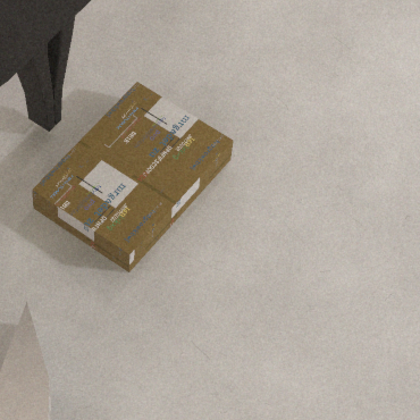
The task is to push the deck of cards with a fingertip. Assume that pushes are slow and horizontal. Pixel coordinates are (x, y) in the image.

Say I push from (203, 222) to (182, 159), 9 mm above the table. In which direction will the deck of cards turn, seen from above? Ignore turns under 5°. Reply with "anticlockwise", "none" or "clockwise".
anticlockwise
